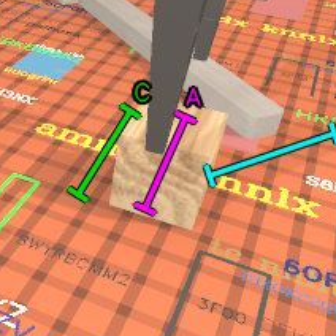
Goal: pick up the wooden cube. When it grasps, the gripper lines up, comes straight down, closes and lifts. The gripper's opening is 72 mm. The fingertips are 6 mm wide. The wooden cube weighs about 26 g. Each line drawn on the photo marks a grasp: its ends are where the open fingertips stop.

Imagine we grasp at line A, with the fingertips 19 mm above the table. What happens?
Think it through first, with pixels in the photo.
Open fingertips: [144, 208] and [185, 117]
Way in: clear.
The fingers overlap it by 16 mm from their tips.
Width at the pads: 34 mm
Once gripped, the pads press on it head-on.
Weight: about 26 g
Center of mass: [168, 160], 1 mm horizontally from the middle of where it's gripped
The pads can hold that.
Answer: It's held firmly, and lifts cleanly.
